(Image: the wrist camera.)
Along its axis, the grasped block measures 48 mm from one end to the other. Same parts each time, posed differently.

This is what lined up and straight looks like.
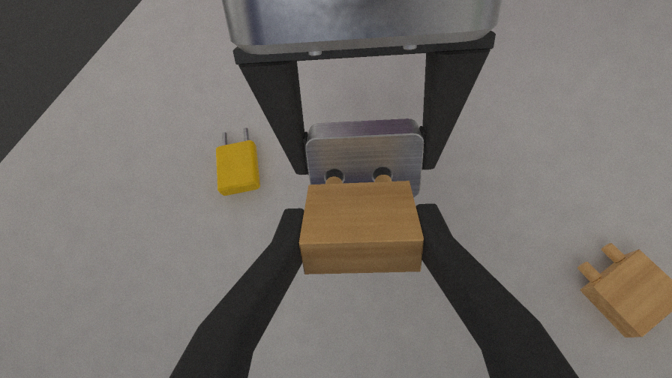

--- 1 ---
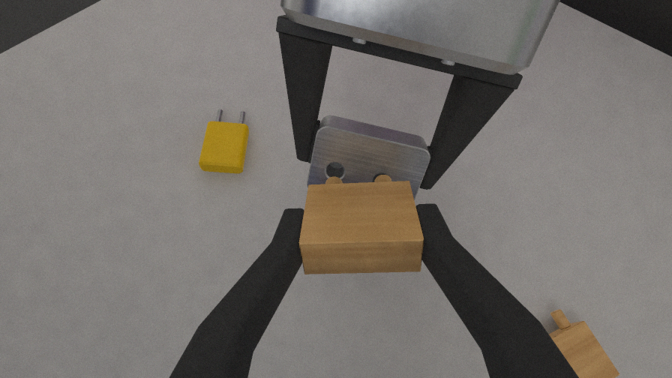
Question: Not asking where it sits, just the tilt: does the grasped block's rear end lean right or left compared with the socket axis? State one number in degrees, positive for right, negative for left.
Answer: 3
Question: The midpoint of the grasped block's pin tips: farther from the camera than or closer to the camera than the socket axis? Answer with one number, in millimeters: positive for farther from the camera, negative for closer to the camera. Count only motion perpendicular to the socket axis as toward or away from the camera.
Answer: 0.1
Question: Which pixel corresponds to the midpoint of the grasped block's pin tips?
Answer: (358, 182)
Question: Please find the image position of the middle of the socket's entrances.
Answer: (358, 177)
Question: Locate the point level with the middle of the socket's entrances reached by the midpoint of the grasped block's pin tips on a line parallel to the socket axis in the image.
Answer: (358, 177)
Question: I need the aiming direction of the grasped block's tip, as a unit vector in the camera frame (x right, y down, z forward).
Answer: [0.03, -0.57, 0.82]
